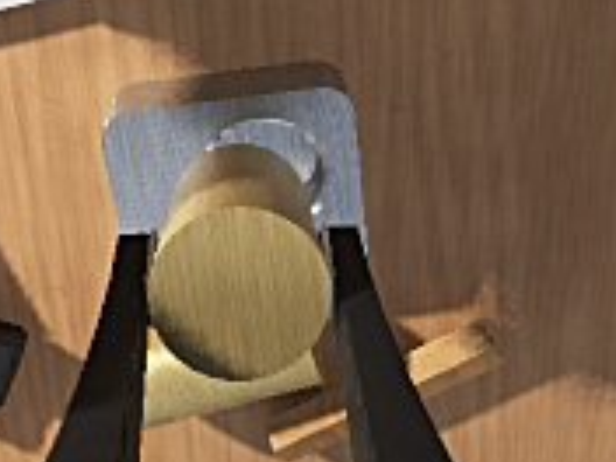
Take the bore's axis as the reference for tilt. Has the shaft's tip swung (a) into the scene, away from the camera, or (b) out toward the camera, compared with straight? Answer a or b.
a
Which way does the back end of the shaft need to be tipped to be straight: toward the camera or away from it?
The back end needs to be tipped away from the camera.
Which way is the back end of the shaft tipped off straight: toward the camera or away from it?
The back end is tipped toward the camera.
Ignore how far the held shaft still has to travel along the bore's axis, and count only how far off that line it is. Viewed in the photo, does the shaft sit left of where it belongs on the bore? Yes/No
Yes
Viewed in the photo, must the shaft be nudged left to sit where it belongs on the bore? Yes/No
No
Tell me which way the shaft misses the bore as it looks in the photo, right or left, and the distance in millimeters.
Left, 6 millimeters
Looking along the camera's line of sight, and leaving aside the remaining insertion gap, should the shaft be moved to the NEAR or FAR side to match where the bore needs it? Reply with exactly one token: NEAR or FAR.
FAR
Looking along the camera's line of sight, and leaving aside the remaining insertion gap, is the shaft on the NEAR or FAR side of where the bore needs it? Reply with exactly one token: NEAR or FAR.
NEAR
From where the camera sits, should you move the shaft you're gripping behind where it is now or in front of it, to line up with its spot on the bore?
Behind
